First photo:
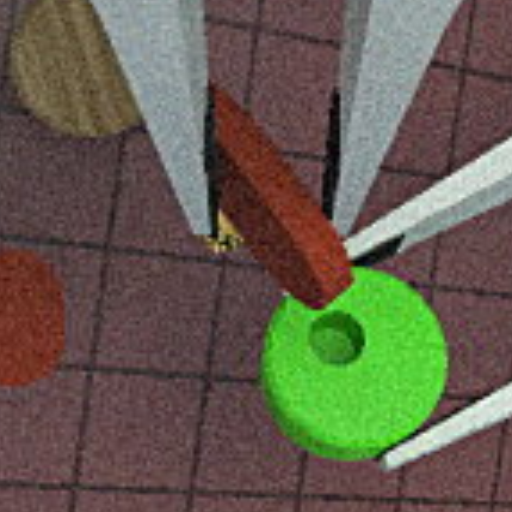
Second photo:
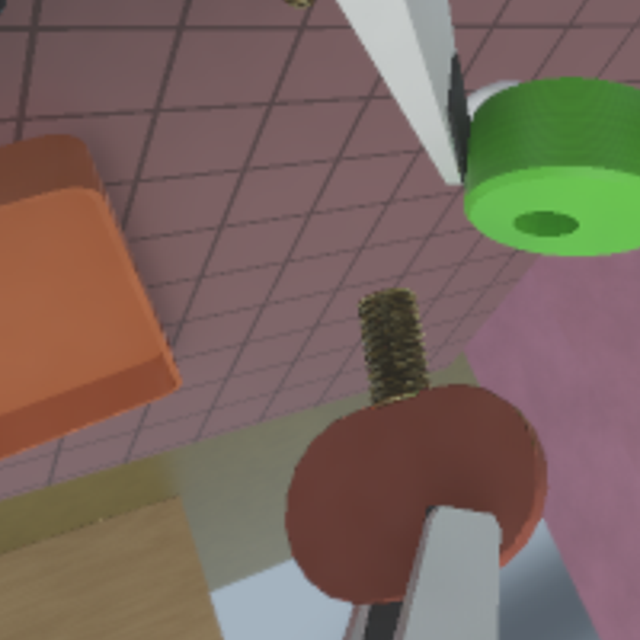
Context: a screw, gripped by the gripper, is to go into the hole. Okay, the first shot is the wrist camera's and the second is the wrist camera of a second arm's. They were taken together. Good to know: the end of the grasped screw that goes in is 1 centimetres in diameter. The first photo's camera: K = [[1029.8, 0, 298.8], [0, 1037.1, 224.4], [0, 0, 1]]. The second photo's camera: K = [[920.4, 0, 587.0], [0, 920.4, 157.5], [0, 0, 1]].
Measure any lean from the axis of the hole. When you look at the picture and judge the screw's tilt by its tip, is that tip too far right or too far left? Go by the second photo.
The tip is too far left.
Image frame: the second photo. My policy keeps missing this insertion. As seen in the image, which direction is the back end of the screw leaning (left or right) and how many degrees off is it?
Right, 15 degrees
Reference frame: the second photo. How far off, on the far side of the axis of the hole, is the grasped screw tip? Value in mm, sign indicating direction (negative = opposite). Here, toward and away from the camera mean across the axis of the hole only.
13.5
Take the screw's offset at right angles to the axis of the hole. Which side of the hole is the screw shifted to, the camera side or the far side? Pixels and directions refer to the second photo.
The far side, 13.5 mm.
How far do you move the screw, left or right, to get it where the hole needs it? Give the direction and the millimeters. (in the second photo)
24.7 mm right
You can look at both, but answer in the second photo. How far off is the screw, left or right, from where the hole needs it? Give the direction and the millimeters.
24.7 mm left
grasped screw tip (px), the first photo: (224, 225)
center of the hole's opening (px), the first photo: (336, 338)
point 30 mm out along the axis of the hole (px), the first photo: (359, 290)
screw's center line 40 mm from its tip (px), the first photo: (268, 186)
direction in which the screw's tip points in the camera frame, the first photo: [-0.23, 0.14, 0.96]
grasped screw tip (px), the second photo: (386, 299)
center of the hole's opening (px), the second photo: (546, 224)
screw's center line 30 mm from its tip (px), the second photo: (415, 483)
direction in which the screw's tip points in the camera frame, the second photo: [-0.24, -0.86, 0.45]
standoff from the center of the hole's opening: 9.8 mm
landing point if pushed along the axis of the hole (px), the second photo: (393, 243)
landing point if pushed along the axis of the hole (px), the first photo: (223, 243)
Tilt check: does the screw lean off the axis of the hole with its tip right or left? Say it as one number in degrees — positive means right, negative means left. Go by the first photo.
-11
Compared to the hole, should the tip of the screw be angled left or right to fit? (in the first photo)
Right.
